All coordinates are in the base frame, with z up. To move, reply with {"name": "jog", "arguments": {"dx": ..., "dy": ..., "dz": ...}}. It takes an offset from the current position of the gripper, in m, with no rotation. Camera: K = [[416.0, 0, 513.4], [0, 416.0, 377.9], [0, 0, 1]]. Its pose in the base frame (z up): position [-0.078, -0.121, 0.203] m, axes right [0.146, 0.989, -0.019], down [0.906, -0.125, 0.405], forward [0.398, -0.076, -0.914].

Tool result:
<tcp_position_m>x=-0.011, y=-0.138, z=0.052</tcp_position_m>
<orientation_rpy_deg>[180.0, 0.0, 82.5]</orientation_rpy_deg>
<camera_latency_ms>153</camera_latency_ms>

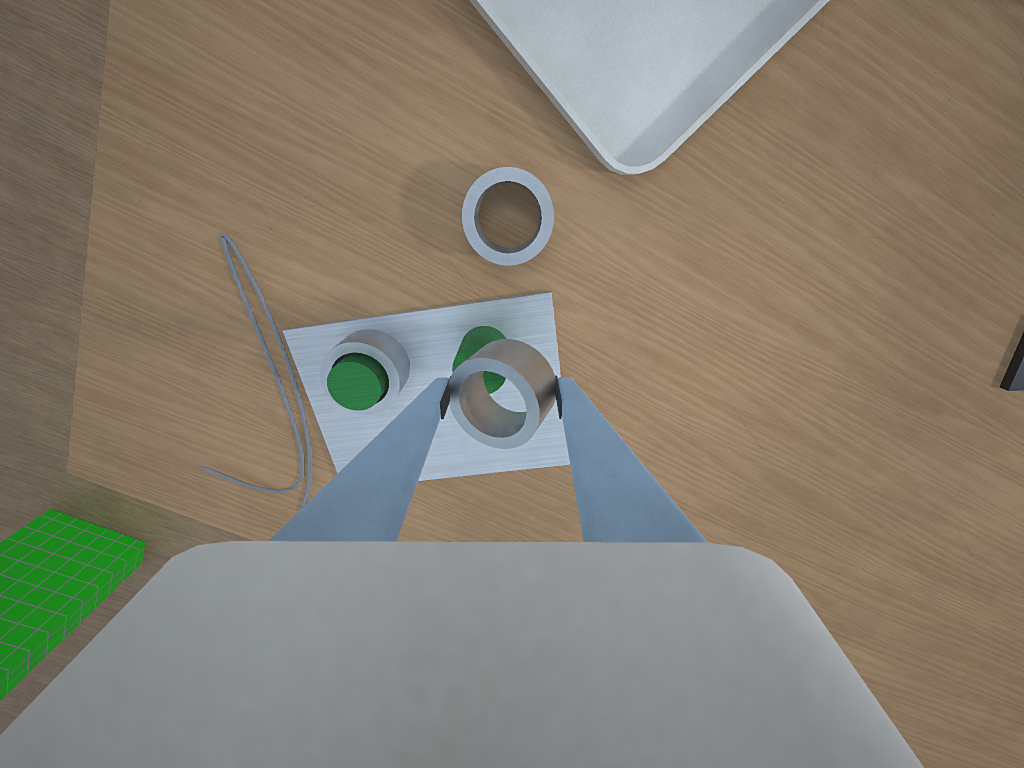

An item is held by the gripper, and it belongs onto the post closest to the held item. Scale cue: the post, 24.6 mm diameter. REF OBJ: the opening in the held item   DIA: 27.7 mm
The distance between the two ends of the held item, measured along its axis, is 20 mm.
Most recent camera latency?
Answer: 153 ms
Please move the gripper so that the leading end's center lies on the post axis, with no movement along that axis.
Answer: {"name": "jog", "arguments": {"dx": -0.001, "dy": -0.015, "dz": 0.000}}
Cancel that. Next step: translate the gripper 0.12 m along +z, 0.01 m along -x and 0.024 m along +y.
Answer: {"name": "jog", "arguments": {"dx": -0.010, "dy": 0.024, "dz": 0.120}}
